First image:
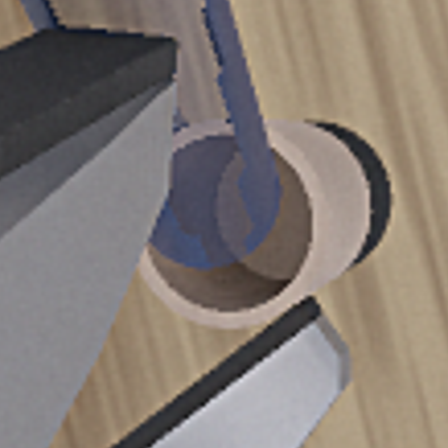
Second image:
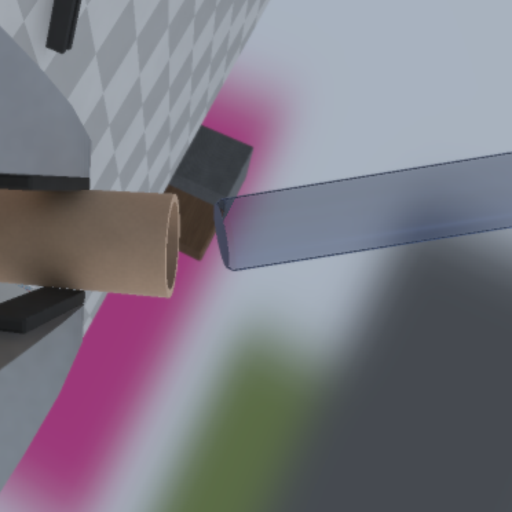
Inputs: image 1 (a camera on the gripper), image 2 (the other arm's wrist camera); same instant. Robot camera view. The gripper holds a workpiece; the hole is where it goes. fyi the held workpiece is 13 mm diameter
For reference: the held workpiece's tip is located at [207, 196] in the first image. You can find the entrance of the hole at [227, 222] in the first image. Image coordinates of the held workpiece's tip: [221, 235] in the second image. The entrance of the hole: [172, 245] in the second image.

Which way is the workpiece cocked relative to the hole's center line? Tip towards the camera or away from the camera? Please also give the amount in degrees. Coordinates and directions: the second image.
Towards, 12.0 deg

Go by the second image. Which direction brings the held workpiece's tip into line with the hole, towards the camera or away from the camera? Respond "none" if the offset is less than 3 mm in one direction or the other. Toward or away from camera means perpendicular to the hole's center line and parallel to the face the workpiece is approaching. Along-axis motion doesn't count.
none

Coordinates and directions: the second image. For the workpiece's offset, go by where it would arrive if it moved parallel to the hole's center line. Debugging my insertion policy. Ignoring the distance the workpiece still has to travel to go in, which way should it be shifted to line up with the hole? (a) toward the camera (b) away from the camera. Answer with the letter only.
a

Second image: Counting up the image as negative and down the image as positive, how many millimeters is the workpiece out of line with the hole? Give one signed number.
-2.3 mm

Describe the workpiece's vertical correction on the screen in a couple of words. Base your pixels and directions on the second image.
Move it down

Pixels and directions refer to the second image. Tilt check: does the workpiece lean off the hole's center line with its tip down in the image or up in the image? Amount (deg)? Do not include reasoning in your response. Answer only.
Down, 13.0 deg

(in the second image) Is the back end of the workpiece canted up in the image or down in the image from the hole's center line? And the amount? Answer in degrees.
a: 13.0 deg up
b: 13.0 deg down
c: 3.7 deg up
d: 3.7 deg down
a
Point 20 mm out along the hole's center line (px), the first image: [187, 232]
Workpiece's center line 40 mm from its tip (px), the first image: [145, 40]
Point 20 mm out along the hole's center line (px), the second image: [289, 253]
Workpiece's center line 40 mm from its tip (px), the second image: [449, 199]
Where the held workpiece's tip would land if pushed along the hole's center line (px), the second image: [174, 232]
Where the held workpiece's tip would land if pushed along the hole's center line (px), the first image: [223, 193]

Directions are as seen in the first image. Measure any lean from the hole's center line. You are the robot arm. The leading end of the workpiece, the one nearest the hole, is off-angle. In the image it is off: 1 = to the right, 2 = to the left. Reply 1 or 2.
2
